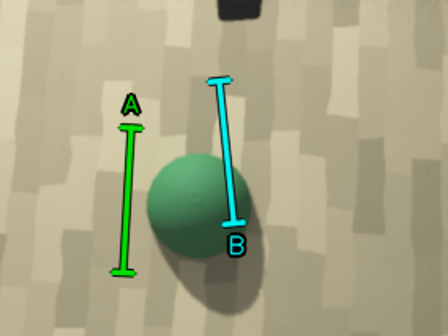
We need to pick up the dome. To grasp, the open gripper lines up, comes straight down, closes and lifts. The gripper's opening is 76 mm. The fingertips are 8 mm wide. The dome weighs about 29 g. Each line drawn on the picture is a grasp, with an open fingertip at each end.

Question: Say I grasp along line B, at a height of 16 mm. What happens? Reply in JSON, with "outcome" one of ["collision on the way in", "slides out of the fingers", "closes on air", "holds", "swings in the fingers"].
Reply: {"outcome": "collision on the way in"}
